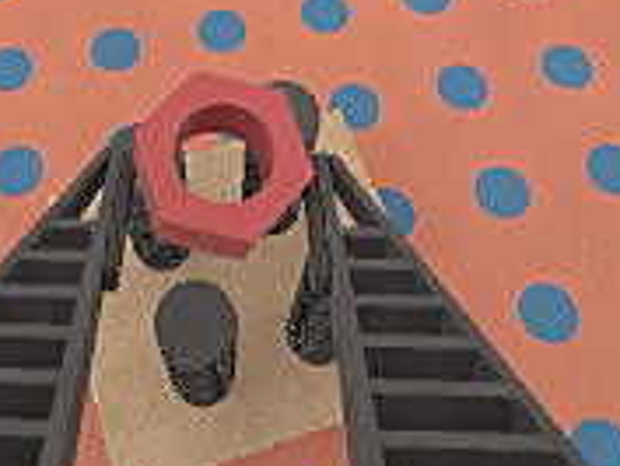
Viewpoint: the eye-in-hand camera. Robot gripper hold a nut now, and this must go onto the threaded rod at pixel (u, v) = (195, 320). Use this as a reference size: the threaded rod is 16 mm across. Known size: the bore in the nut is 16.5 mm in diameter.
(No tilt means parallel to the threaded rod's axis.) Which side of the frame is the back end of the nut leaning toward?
Right
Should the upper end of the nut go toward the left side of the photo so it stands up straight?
Yes
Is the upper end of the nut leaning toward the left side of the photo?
No
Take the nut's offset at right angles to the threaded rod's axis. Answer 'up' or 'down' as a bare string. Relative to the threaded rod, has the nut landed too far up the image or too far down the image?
up
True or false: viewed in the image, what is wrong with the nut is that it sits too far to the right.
True
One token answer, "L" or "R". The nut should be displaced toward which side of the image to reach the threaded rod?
L
